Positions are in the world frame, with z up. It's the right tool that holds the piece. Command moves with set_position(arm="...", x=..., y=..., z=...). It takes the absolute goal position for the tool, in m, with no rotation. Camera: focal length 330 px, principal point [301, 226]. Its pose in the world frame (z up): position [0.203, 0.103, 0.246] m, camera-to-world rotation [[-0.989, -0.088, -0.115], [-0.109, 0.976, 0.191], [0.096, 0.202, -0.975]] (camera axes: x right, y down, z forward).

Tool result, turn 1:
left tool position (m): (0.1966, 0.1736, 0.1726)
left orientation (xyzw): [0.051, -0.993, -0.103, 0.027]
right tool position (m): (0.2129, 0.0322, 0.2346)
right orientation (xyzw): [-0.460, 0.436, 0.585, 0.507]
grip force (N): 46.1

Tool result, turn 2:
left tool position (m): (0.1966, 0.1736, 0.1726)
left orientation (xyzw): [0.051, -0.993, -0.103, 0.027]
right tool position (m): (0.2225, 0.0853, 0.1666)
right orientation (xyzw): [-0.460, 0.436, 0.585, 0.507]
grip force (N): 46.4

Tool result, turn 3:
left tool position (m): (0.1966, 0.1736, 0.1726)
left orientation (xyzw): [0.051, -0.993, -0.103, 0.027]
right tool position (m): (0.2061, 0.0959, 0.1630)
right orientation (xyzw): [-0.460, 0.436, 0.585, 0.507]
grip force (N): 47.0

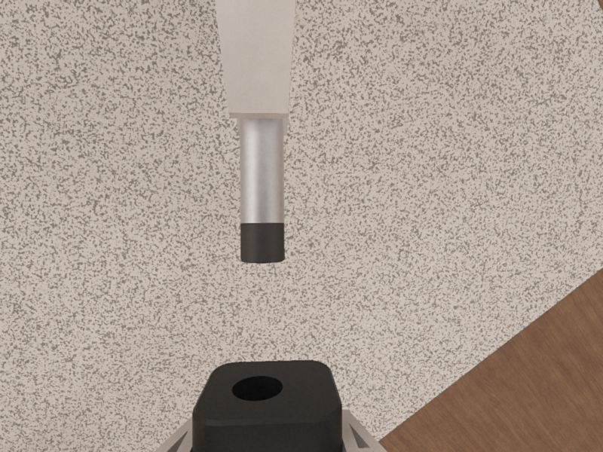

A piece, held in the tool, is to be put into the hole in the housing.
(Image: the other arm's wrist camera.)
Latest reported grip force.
47.0 N
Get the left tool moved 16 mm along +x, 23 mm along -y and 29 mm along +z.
set_position(arm="left", x=0.2126, y=0.1506, z=0.2016)
